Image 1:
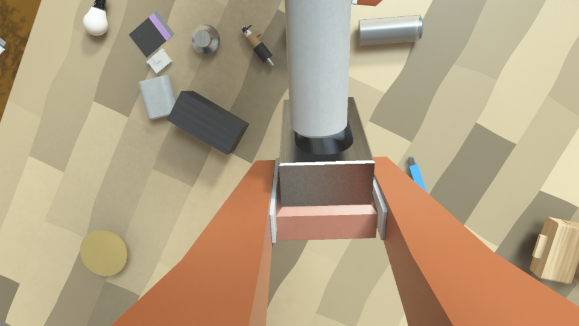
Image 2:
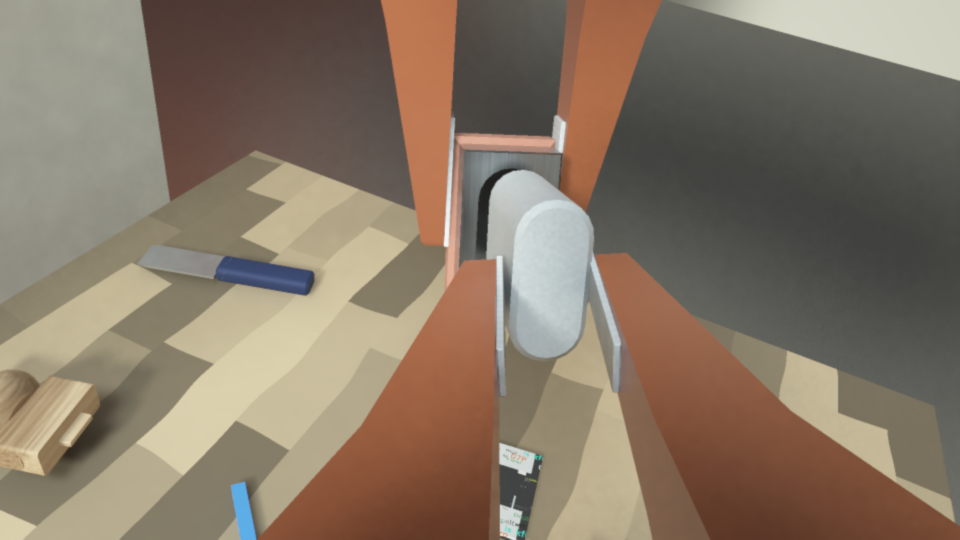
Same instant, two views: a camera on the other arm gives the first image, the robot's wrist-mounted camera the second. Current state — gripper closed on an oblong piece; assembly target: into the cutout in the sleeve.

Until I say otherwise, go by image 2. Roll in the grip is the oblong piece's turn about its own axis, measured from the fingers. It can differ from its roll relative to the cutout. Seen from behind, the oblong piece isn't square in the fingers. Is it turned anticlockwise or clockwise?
clockwise
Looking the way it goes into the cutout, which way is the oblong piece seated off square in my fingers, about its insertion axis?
Clockwise
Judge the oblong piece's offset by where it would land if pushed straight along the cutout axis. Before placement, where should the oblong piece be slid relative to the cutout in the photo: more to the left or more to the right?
It should be slid more to the left.
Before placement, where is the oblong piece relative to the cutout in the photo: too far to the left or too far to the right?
It's too far to the right.
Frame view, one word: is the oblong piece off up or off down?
up
